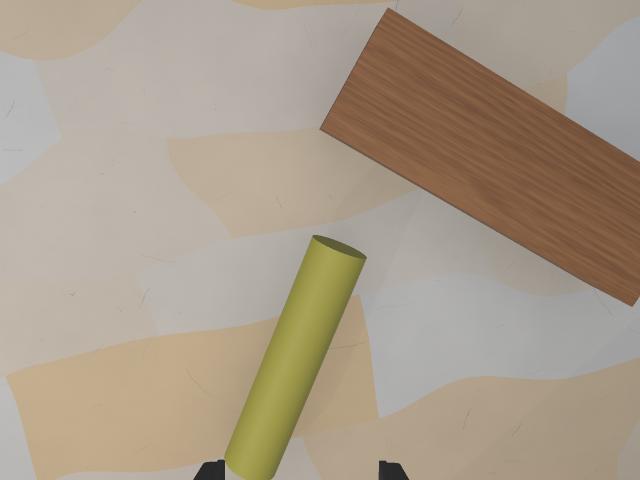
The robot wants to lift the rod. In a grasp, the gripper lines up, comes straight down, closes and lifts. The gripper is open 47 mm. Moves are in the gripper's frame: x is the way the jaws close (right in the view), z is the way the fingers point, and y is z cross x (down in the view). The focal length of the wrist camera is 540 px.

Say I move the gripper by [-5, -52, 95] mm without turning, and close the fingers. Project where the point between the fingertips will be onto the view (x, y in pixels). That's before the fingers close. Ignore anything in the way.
[293, 245]

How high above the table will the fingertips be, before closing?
18 mm

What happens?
A finger hits the rod on the way in.
